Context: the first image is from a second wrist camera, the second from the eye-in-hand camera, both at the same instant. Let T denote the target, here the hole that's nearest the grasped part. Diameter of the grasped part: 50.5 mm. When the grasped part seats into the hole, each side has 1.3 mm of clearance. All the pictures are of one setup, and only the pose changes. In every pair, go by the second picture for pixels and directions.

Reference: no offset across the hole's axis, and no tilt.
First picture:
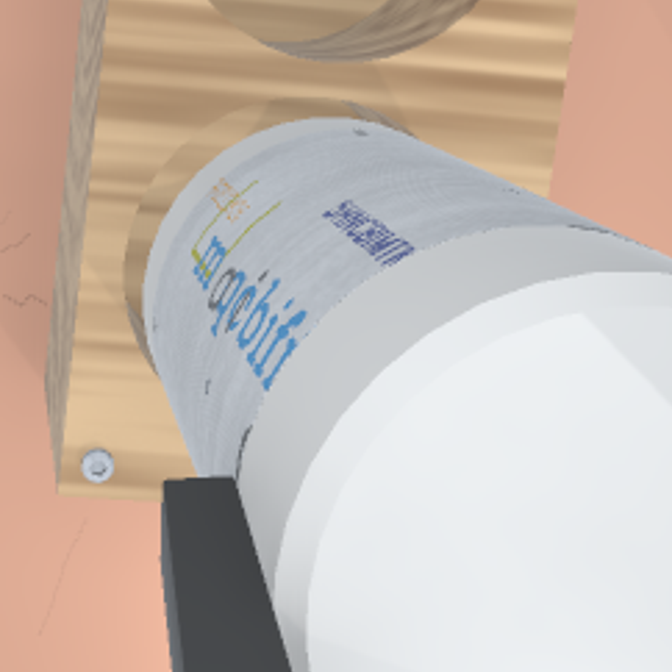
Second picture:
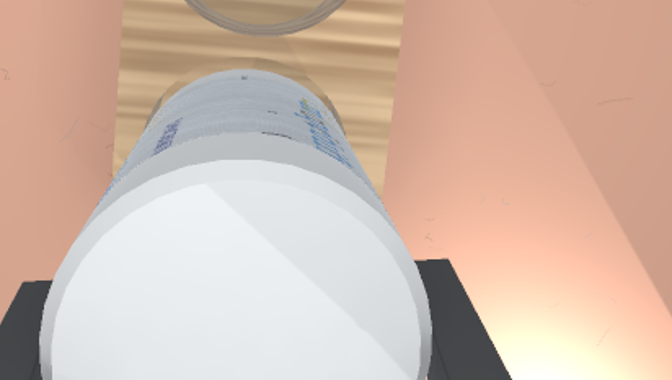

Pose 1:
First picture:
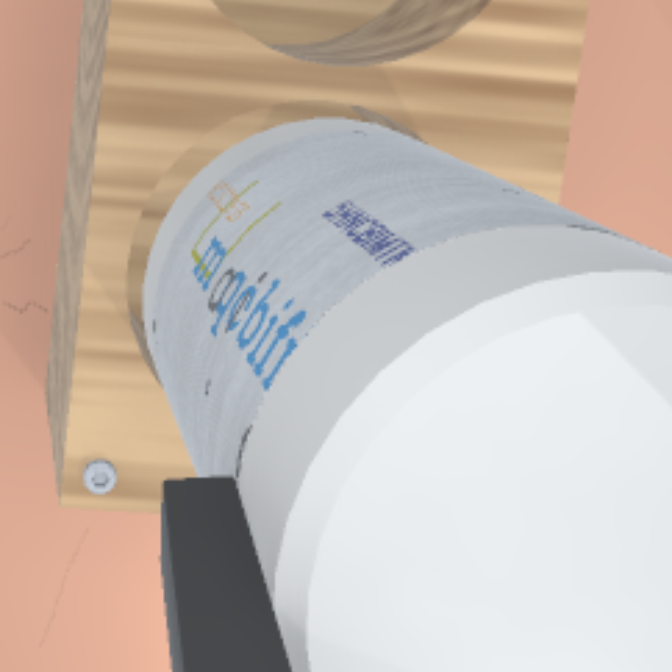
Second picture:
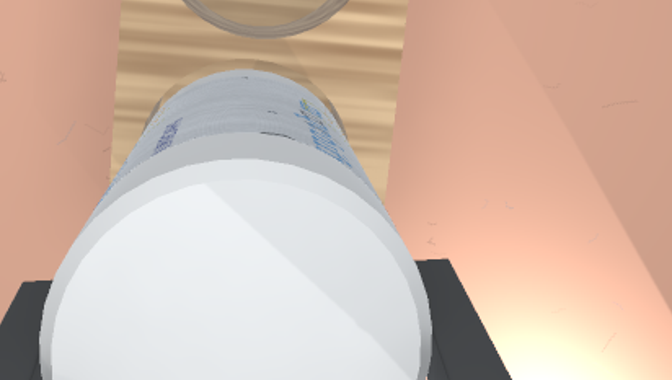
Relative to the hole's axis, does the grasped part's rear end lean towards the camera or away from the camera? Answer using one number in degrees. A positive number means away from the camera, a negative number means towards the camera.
0
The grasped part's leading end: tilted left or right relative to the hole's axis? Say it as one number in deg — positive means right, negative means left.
0
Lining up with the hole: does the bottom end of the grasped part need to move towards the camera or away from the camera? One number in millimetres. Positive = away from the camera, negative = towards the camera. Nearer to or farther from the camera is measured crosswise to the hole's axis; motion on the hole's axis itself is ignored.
0.0
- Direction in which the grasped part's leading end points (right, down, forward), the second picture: [-0.07, -0.13, 0.99]

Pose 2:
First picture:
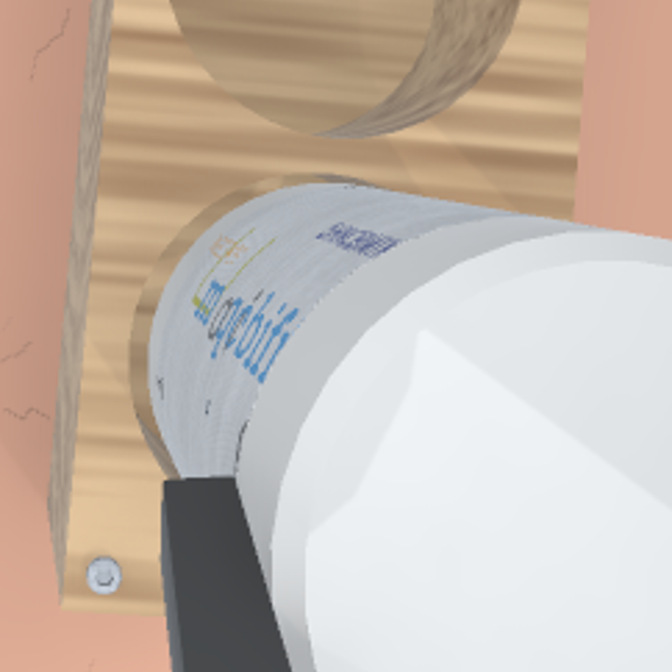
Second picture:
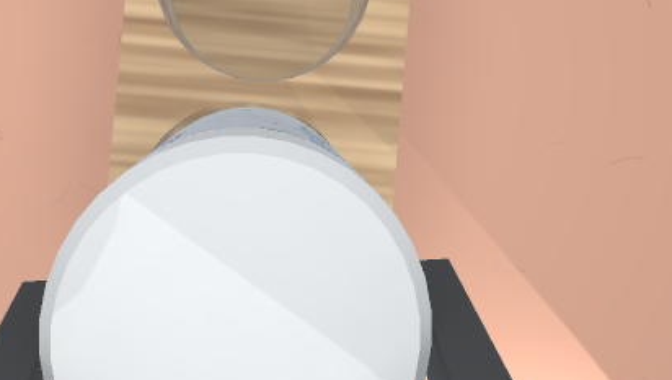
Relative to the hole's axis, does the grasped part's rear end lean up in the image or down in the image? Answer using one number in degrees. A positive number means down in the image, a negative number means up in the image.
0
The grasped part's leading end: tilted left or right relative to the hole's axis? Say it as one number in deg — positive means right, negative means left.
0
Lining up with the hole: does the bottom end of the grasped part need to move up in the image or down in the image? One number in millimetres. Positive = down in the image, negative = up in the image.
0.0
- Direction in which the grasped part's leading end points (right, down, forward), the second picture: [-0.06, 0.02, 1.00]

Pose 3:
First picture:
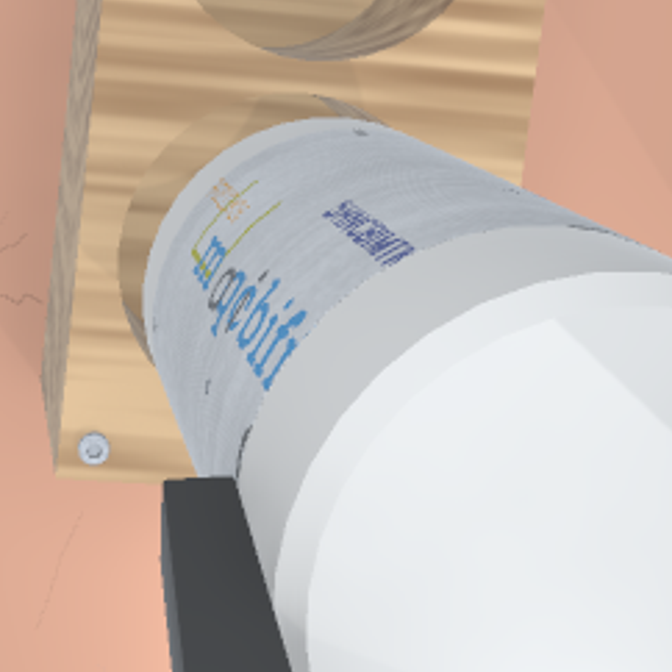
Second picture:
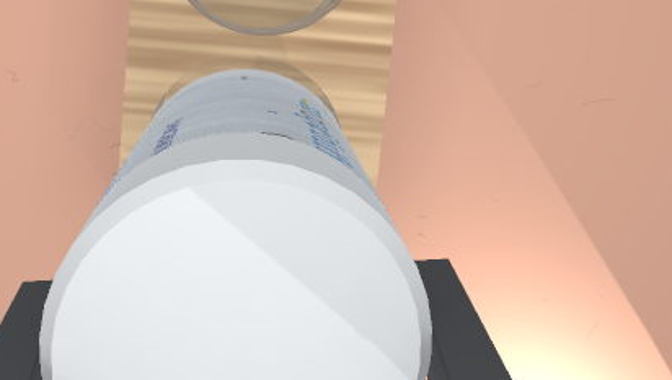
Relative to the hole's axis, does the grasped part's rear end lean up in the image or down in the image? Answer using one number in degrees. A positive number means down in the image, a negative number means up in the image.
2
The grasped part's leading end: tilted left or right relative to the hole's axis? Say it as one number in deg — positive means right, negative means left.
1
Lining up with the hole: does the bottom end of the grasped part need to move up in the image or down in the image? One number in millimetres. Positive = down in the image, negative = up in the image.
0.1
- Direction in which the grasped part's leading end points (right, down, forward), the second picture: [-0.07, -0.13, 0.99]

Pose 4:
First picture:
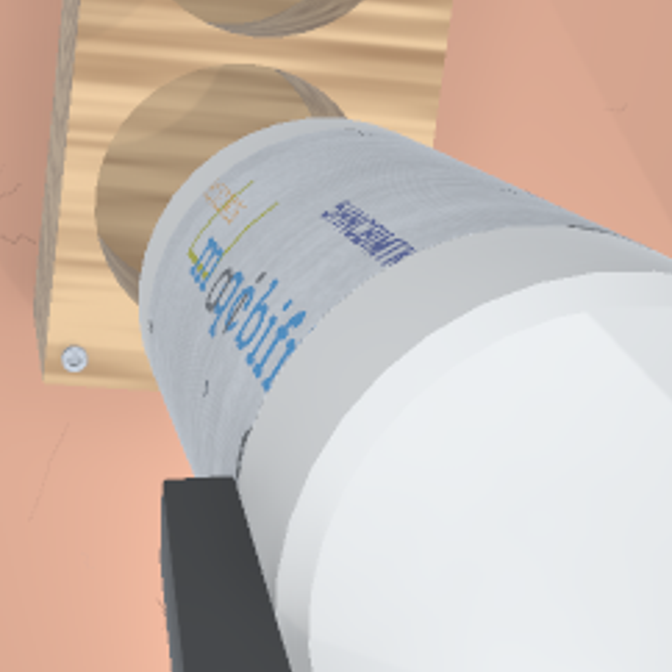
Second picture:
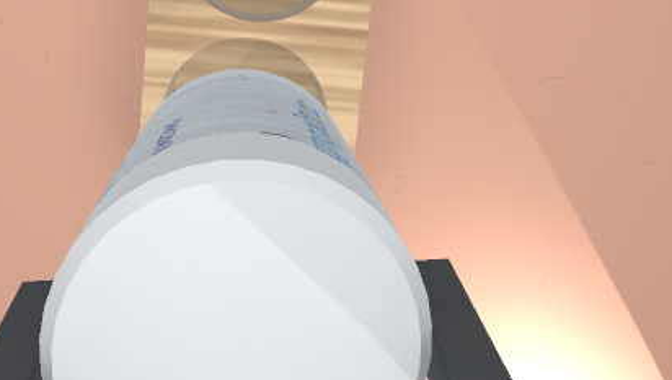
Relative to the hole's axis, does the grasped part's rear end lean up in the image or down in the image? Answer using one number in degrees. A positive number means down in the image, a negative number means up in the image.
0
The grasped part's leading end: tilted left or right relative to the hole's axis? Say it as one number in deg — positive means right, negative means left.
0
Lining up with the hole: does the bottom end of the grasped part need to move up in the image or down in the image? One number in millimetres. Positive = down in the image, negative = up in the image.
0.0
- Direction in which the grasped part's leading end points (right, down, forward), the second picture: [-0.08, -0.13, 0.99]
